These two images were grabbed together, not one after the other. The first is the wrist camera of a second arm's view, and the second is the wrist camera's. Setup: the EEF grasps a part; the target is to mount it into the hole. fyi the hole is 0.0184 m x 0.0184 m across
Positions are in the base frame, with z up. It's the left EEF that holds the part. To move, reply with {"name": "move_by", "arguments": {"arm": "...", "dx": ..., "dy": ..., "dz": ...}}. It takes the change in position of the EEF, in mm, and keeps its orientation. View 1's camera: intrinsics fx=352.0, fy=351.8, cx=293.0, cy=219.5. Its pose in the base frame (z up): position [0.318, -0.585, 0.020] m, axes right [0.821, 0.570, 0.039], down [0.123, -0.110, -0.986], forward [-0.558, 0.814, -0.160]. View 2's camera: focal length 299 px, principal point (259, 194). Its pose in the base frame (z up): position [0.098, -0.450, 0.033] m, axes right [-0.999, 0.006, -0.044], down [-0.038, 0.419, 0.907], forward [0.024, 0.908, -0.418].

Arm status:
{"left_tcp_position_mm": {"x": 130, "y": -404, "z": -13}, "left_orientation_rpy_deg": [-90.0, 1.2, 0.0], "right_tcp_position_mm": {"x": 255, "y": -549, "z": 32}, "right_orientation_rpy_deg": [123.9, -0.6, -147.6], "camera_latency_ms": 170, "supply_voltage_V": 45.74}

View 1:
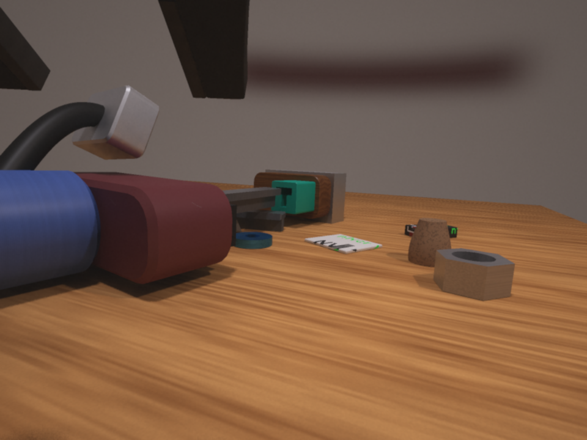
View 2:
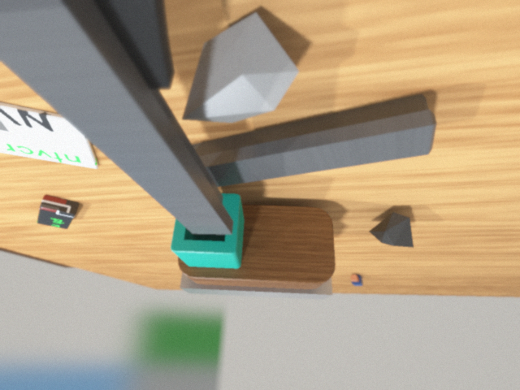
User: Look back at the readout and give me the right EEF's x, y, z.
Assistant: {"x": 255, "y": -549, "z": 32}
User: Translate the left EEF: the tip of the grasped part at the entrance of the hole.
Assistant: {"name": "move_by", "arguments": {"arm": "left", "dx": 5, "dy": 9, "dz": 0}}
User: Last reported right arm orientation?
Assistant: [123.9, -0.6, -147.6]
